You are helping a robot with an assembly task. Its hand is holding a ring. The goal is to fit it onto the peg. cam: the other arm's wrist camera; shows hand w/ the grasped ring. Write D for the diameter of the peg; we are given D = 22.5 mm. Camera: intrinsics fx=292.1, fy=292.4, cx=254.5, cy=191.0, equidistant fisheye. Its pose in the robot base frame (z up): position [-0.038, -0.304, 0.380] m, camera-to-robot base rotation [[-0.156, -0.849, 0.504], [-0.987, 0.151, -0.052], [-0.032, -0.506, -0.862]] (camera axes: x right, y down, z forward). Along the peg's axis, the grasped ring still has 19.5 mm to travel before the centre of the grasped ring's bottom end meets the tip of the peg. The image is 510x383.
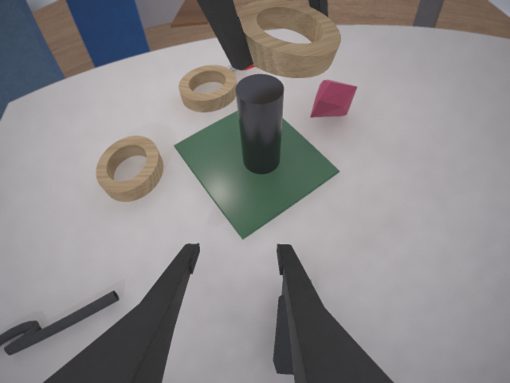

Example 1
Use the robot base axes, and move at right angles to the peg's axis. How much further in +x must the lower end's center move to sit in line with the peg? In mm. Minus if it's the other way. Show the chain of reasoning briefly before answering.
Move right ≈ -11.0 mm, along [-0.20, -0.98, 0.00]
Move away from the camera ≈ -6.8 mm, along [0.98, -0.20, 0.00]
x: -11.0 × -0.2 + -6.8 × 0.98 = -4.5 mm
Answer: -4.5
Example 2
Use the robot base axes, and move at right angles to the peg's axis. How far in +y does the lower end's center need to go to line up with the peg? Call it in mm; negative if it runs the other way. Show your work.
Move right ≈ -11.0 mm, along [-0.20, -0.98, 0.00]
Move away from the camera ≈ -6.8 mm, along [0.98, -0.20, 0.00]
y: -11.0 × -0.98 + -6.8 × -0.2 = 12.1 mm
Answer: +12.1
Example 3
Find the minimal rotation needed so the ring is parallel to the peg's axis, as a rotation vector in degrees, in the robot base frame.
[-8, 7, 0]
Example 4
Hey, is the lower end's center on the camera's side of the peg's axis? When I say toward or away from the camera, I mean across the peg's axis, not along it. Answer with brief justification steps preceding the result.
Lower end at (284, 45), peg at (259, 88)
Gap along the axis ≈ 19.5 mm
Pushed straight on, it lands at (283, 79)
Its miss has a component of 8.8 px away from the camera
Scale that way ≈ 1.3 px/mm
Offset = 8.8 / 1.3 = 6.8 mm
Answer: No
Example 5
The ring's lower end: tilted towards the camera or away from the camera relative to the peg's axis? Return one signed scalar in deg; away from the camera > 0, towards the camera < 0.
+5
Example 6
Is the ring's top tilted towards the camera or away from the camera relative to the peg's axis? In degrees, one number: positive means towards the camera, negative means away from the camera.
+5
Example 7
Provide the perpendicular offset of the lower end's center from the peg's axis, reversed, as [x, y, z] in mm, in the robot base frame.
[-4.4, 12.1, 0.0]
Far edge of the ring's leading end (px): (284, 20)
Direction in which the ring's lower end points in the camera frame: [-0.13, 0.42, 0.90]
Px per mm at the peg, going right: 2.2
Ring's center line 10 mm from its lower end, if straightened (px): (285, 25)
